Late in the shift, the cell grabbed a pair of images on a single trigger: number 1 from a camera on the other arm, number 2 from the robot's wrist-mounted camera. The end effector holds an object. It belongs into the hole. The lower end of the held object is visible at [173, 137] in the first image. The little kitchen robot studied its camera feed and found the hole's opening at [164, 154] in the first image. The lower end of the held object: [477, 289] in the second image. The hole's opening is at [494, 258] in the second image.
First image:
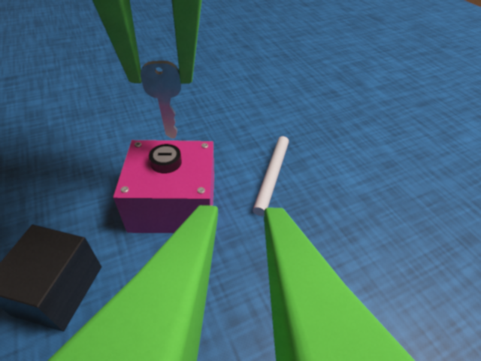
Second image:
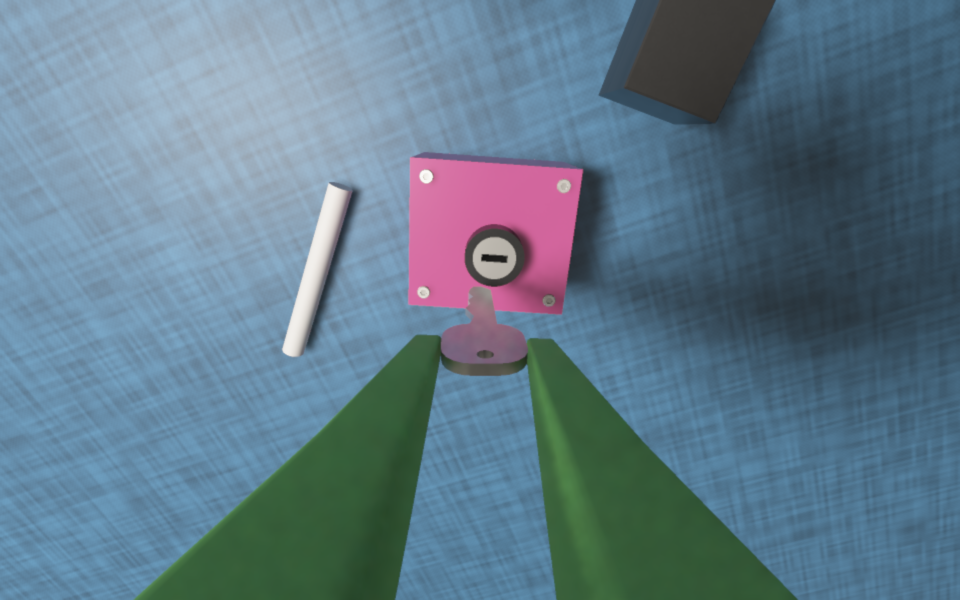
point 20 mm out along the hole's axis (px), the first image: [160, 129]
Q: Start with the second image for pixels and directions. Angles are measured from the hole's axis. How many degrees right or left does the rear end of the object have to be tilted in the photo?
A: 3.1° left.
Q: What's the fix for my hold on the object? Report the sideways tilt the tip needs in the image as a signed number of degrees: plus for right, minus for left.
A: 3.1°
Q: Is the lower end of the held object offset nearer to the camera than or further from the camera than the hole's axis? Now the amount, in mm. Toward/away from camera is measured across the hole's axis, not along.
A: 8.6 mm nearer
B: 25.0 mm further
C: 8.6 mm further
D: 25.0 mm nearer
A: C
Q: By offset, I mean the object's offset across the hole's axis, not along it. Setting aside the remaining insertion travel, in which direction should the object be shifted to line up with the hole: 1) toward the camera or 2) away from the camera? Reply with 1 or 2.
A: 1
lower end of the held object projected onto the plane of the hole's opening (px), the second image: [477, 283]
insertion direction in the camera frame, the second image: [0.01, -0.36, 0.93]
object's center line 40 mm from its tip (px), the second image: [483, 348]
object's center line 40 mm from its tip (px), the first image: [161, 79]
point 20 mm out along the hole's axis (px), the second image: [495, 277]
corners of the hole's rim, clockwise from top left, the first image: [158, 152], [172, 152], [171, 155], [157, 155]
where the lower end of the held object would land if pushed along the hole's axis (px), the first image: [174, 144]
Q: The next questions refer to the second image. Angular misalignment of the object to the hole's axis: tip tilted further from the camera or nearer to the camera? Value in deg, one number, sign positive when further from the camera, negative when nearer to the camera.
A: -1.5
